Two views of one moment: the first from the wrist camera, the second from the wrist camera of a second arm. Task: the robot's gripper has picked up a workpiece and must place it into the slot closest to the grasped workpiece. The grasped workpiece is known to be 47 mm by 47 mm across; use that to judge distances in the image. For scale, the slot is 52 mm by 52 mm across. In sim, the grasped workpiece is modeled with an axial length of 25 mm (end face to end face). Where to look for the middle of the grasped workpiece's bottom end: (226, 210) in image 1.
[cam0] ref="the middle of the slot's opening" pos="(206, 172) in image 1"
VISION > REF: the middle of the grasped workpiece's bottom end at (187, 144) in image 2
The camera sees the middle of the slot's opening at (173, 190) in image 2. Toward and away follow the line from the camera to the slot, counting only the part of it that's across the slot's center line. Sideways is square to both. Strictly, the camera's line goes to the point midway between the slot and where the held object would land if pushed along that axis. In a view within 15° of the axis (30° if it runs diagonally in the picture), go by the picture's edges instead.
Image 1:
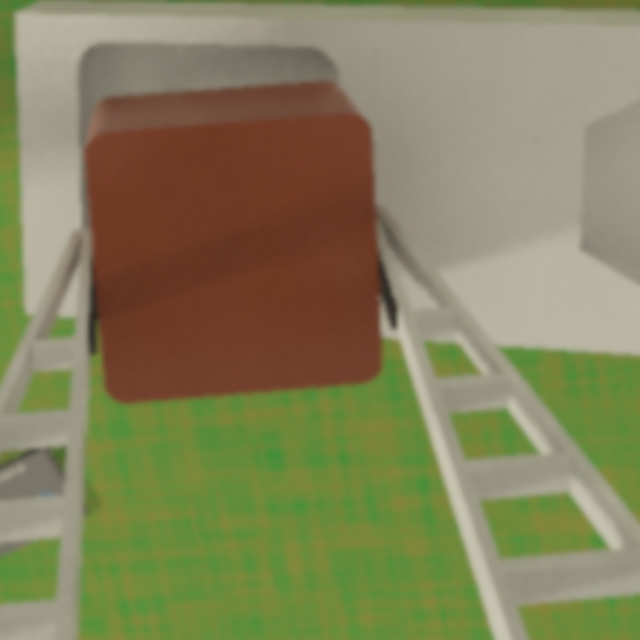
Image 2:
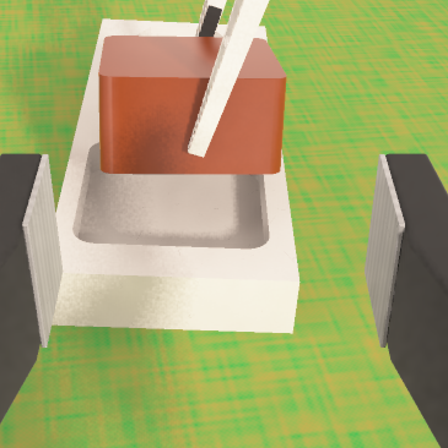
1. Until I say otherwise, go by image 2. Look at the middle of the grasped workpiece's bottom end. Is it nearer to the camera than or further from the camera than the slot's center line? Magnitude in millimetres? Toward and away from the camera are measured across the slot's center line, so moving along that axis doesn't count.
further, 5.7 mm
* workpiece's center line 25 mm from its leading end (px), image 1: (236, 259)
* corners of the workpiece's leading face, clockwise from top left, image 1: (91, 97), (344, 78), (356, 318), (111, 338)
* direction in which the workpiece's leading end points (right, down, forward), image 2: [-0.03, 0.92, 0.38]
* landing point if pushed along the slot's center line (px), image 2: (185, 179)

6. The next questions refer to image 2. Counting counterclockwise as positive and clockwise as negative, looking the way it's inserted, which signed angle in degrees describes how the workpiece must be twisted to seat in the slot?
-3°

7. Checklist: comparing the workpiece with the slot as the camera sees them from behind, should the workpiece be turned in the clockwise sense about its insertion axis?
Yes

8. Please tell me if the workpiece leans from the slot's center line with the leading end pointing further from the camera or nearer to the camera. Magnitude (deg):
nearer, 12 deg
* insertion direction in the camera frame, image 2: [-0.05, 0.82, 0.56]
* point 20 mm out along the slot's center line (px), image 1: (189, 206)
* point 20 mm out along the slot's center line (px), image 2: (175, 129)

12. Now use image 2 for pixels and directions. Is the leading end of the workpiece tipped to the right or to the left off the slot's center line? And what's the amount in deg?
right, 1 deg
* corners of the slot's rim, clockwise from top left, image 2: (91, 139), (260, 146), (270, 249), (69, 242)
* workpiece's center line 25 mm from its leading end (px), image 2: (189, 56)
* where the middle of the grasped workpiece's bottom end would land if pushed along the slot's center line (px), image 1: (235, 189)
